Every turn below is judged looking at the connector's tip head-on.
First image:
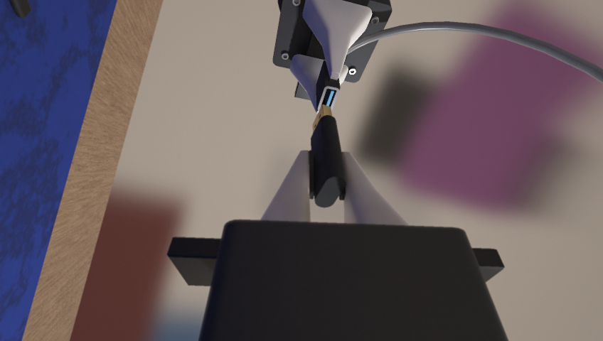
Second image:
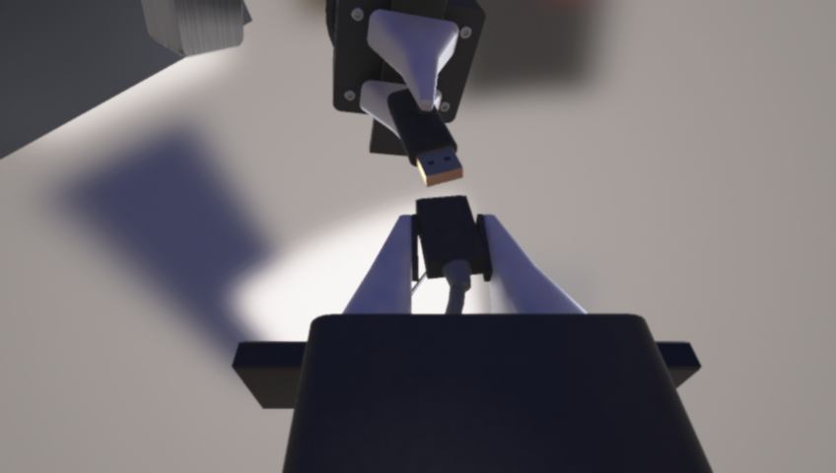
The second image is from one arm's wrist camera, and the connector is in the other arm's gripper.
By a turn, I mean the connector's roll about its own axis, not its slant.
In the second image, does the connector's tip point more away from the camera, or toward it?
Toward
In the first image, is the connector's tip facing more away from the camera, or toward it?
Away
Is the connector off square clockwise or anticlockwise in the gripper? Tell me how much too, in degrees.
19° anticlockwise
